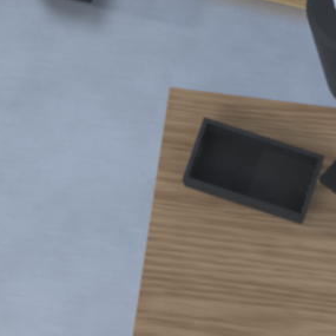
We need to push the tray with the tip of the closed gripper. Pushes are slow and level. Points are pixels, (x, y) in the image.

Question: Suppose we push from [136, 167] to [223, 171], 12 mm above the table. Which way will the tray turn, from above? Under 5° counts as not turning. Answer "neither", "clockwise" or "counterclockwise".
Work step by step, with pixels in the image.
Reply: In the image, it goes mostly right.
The center of mass is at [253, 172].
The push's line passes through the center of mass.
Pushing right, through the center of mass, slides it with almost no turn.
Answer: neither
